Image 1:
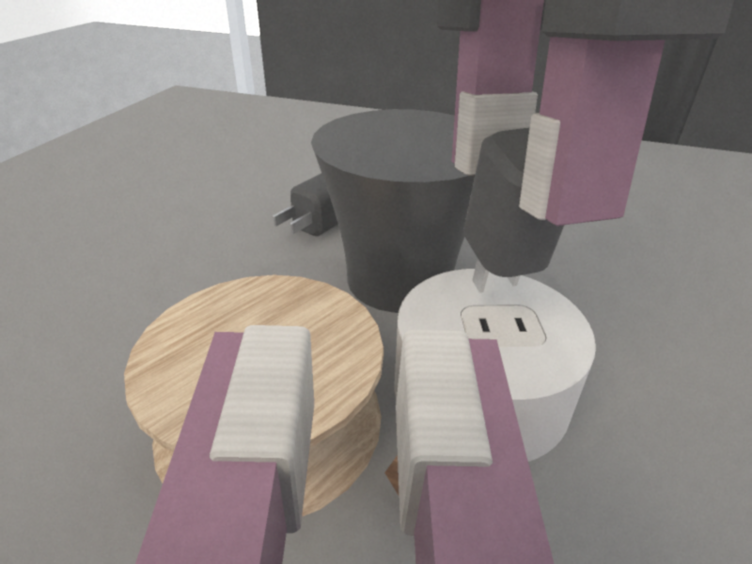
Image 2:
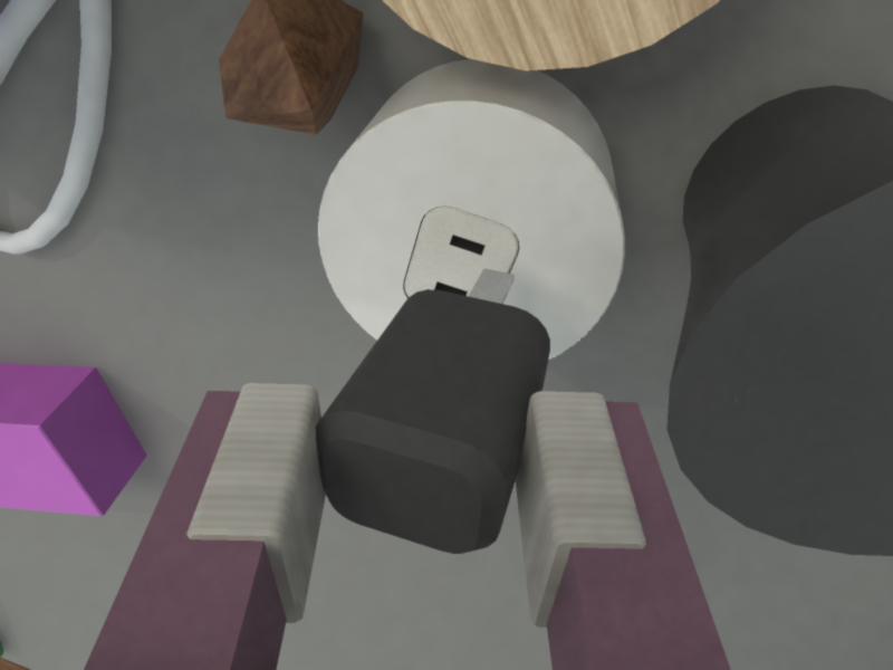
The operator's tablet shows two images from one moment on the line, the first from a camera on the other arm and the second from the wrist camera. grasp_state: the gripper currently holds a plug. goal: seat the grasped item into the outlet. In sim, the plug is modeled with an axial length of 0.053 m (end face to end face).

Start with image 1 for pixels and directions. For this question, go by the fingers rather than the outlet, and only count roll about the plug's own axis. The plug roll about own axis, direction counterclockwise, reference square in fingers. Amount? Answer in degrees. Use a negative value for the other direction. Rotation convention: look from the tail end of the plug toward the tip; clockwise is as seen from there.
-1
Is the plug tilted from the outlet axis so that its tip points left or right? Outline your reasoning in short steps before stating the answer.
Tip at [494, 283]
30 mm back along its center line: [514, 216]
If it were straight, that would be at [508, 207]
The difference has a component of 7.0 px right
At about 3.31 px/mm, that's 7.0 / 3.31 = 2.1 mm
Its tail end leans asin(2.1 / 30) = 4° that way, so its tip points left
Final answer: left
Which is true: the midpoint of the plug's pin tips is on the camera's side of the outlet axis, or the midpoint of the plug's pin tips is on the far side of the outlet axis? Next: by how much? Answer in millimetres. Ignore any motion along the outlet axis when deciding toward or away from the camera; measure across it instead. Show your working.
Image 1: tip at [494, 283], outlet at [502, 324]
Image 2: tip at [496, 300], outlet at [458, 268]
Let g be the gap along the axis, d the offset away from image 1's camera, and s the offset to the right in image 1
s ≈ -5.6 mm
In image 1 it looks 13.4 mm out along the axis: 0.77 g + 0.64 d + 0.01 s = 13.4
In image 2 it looks 9.1 mm across the axis (right is positive): 0.91 d - 0.42 s = 9.1
Solving: g = 11.3 mm, d = 7.4 mm
Final answer: far side, 7.4 mm
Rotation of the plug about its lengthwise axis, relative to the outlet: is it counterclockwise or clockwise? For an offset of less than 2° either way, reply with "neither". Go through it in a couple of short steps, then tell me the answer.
Across its tip, its midline runs from [475, 287] to [512, 280]
Matched to the outlet, that would run from [474, 283] to [514, 283]
So it's rolled about 14° counterclockwise
Final answer: counterclockwise
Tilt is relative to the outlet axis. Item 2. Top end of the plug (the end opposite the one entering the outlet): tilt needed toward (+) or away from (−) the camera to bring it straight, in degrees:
-9°
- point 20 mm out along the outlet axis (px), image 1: [512, 278]
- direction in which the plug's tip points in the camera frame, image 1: [-0.03, 0.69, 0.72]
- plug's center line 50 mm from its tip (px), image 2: [408, 481]
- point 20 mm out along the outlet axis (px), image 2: [445, 321]
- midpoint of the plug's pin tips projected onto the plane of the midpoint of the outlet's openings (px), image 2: [500, 271]
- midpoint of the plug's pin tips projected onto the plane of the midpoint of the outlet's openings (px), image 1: [489, 308]
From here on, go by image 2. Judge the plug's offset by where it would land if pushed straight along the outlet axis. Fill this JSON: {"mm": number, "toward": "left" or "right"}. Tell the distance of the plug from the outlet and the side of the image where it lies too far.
{"mm": 9.2, "toward": "right"}
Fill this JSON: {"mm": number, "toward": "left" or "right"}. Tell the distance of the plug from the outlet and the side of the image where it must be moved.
{"mm": 9.2, "toward": "left"}
